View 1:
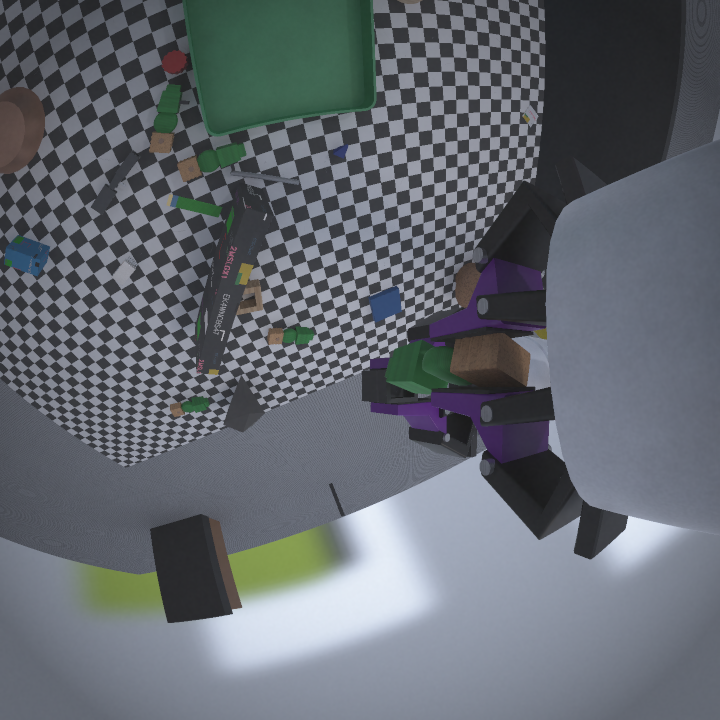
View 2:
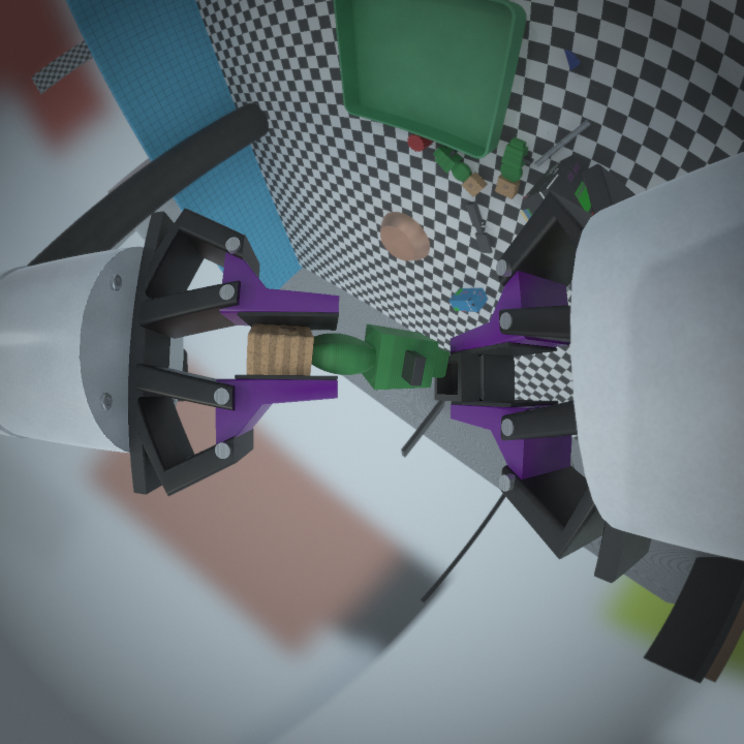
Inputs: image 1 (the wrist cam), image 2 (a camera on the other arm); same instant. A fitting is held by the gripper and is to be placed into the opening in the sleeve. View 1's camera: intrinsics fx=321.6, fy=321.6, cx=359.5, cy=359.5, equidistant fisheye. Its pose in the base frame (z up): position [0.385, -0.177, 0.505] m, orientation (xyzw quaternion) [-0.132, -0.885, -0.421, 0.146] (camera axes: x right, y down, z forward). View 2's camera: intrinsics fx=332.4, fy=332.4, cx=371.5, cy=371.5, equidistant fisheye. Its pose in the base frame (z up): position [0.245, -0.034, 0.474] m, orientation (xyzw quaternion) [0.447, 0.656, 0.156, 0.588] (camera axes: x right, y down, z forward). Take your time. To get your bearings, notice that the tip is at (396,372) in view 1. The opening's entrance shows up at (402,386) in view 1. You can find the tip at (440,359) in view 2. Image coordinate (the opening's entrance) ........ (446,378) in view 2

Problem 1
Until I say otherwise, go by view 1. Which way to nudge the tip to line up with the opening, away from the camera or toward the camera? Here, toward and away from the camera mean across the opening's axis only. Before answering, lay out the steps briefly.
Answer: View 1: tip at (396,372), opening at (402,386)
View 2: tip at (440,359), opening at (446,378)
Let g be the gap along the axis, d the offset away from view 1's camera, and s the offset downward in view 1
s ≈ -6.5 mm
In view 1 it looks -3.2 mm out along the axis: 0.61 g + 0.79 d + 0.03 s = -3.2
In view 2 it looks 2.4 mm out along the axis: 0.87 g - 0.49 d - 0.02 s = 2.4
Solving: g = 0.3 mm, d = -4.1 mm
So: Away

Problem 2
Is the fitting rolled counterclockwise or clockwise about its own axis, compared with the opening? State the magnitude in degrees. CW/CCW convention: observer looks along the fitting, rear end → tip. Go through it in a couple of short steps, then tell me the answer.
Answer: Across its tip, its midline runs from (394,380) to (398,363)
Matched to the opening, that would run from (396,381) to (395,363)
So it's rolled about 20° clockwise
So: 20 degrees clockwise

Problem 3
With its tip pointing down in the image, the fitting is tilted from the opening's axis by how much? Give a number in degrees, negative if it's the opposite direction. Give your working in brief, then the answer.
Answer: Tip at (396,372)
50 mm back along its center line: (481,363)
If it were straight, that would be at (482,368)
The difference has a component of 4.6 px up in the image
At about 2.91 px/mm, that's 4.6 / 2.91 = 1.6 mm
Its rear end leans asin(1.6 / 50) = 2° that way, so its tip points down in the image
So: 2

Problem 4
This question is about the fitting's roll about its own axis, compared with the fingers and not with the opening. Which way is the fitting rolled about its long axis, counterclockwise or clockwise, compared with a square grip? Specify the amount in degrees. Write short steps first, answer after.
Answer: Across its tip, its midline runs from (394,380) to (398,363)
Square in the fingers, that would run from (396,381) to (395,363)
So it's rolled about 20° clockwise
So: 20 degrees clockwise

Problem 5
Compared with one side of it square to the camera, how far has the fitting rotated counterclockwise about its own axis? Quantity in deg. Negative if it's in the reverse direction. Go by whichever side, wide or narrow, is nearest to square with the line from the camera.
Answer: -24

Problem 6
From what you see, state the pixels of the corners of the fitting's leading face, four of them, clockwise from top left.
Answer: (389,359), (407,367), (403,384), (384,376)

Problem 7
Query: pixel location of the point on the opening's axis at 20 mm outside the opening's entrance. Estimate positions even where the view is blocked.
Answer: (431,386)

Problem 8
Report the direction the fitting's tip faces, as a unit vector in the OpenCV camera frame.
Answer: [-0.50, 0.09, 0.86]

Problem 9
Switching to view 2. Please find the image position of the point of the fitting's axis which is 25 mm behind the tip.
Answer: (371,354)

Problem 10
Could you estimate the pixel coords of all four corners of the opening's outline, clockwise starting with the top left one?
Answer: (436,363), (457,360), (457,394), (437,394)

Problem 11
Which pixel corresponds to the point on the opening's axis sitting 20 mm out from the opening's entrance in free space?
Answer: (391,377)

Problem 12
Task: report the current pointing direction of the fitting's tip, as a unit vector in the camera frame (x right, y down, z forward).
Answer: [0.96, 0.05, 0.29]

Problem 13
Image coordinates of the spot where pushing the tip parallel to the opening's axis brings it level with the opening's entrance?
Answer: (441,359)

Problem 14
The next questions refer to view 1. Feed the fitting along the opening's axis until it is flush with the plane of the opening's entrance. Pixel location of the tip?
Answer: (395,372)

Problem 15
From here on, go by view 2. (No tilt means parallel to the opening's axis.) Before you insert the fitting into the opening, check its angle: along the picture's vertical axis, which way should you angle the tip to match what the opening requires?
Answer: Up

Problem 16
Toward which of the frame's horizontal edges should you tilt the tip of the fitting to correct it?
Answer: Toward the top edge

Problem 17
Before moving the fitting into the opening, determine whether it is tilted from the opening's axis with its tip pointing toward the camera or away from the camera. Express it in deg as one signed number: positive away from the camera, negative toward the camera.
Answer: 0
